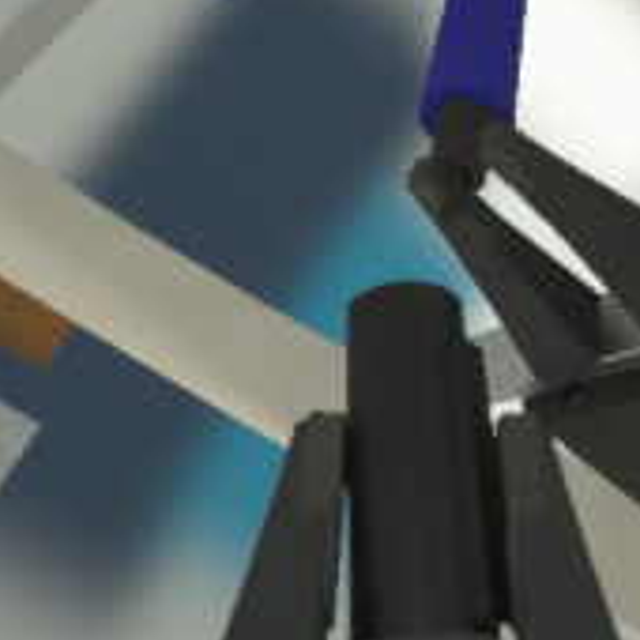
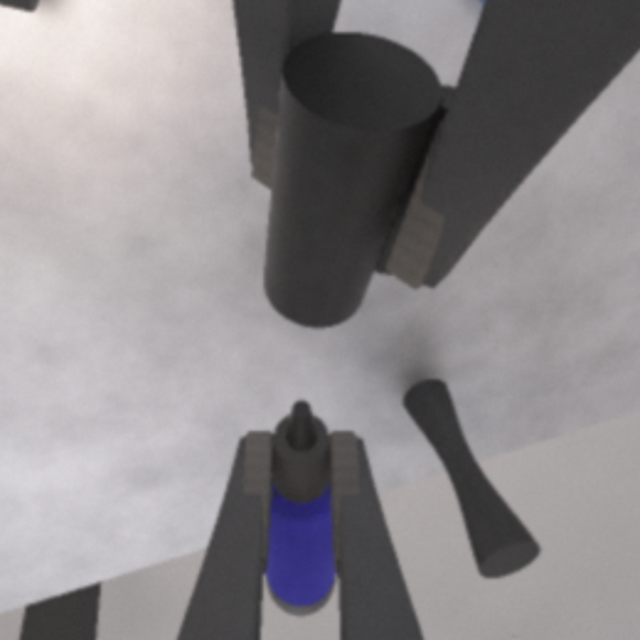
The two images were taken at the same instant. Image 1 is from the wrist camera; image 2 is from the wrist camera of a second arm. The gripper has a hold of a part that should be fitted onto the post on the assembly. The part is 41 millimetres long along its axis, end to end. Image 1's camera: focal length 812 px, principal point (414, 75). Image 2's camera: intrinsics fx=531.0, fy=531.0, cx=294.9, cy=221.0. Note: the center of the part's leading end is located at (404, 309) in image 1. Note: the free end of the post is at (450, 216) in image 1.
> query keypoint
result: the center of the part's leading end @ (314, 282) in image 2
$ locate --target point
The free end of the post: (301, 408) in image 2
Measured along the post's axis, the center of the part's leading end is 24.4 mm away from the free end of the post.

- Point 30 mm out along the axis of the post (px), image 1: (423, 374)
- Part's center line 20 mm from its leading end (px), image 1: (413, 451)
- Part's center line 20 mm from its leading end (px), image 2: (332, 205)
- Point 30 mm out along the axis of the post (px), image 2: (301, 293)
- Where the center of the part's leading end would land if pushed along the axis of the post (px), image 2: (312, 372)
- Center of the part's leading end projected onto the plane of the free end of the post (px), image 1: (429, 185)

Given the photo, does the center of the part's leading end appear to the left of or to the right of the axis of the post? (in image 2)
Right

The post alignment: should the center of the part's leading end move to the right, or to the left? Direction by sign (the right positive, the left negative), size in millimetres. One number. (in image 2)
-1.9

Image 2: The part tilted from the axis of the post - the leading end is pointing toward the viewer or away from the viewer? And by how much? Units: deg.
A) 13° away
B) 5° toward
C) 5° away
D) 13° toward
A

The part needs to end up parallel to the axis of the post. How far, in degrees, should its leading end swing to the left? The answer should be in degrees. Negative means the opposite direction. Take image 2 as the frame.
-6

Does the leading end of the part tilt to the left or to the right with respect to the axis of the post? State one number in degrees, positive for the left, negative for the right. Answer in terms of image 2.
6

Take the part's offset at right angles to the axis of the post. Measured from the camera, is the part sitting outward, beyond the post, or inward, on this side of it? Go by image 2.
Outward

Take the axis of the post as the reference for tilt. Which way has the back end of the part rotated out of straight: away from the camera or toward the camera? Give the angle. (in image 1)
Away from the camera, 5°

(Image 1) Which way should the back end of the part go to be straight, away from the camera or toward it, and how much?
Toward the camera, 5 degrees.
